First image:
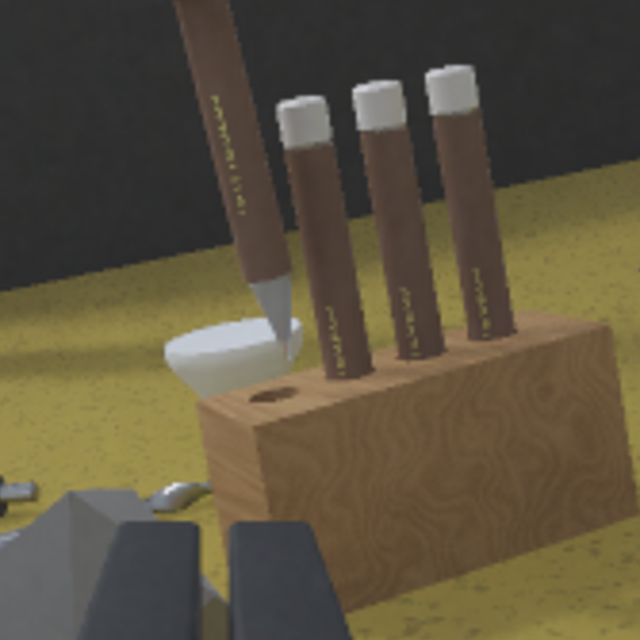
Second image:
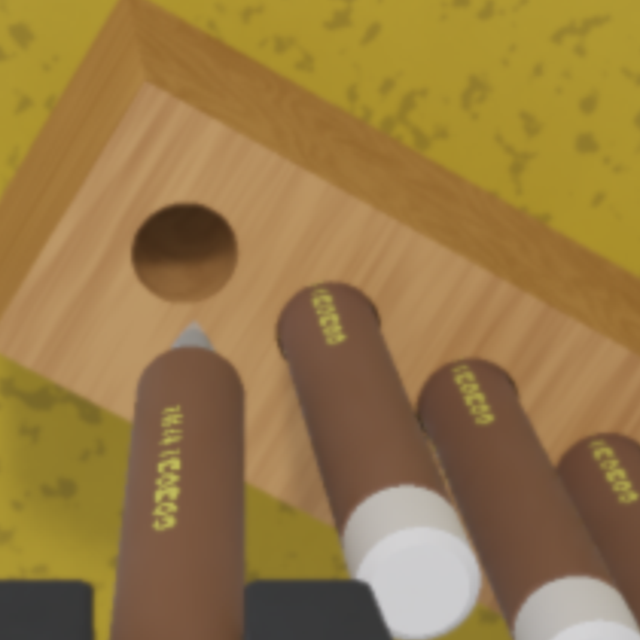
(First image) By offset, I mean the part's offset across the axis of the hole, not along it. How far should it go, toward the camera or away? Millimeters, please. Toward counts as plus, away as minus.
-2.8 mm
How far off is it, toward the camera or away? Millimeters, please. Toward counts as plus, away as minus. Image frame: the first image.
+2.8 mm
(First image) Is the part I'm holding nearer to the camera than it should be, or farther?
It's nearer than it should be.
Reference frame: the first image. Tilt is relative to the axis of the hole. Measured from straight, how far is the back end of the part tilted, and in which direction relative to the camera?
4°, toward the camera
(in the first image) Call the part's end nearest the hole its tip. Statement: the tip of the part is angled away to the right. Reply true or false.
true
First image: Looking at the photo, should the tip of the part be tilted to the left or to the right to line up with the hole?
To the left.
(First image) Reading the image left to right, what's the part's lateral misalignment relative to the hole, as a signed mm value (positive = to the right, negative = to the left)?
+4.3 mm
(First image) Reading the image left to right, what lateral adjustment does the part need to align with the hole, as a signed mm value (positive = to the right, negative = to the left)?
-4.3 mm
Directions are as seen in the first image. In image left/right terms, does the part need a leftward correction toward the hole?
Yes
